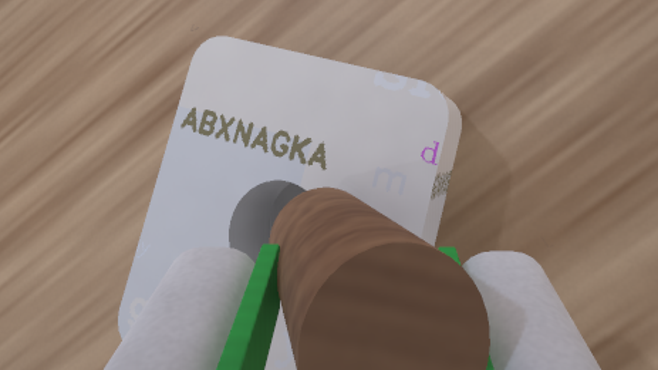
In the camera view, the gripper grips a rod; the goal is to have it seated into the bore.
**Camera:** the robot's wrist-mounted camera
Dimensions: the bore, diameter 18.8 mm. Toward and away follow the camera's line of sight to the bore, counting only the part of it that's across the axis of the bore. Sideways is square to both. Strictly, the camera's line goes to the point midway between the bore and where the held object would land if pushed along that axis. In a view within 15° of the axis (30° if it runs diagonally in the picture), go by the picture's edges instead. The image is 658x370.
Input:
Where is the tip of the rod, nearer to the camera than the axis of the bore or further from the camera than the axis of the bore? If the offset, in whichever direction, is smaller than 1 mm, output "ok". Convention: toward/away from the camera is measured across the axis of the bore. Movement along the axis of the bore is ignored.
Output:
Nearer
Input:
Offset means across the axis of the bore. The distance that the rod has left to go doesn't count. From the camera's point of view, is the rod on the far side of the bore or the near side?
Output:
The near side
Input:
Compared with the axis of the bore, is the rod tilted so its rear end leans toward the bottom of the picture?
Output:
Yes
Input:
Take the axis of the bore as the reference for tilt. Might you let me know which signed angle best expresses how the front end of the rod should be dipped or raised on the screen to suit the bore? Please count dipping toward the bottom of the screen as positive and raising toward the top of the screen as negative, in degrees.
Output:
+13°
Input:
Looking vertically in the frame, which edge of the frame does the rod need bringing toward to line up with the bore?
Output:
The top edge
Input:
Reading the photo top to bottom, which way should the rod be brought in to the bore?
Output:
Toward the top
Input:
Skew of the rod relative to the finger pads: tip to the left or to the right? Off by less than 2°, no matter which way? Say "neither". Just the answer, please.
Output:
Left
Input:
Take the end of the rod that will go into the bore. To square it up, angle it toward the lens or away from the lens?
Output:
Toward the lens
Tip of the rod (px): (323, 242)
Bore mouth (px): (276, 234)
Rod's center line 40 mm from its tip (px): (390, 335)
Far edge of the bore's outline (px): (230, 251)
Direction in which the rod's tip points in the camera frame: [-0.25, 0.11, 0.96]
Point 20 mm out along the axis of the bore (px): (214, 254)
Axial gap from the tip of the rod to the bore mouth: 4.4 mm
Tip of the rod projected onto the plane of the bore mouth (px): (332, 238)
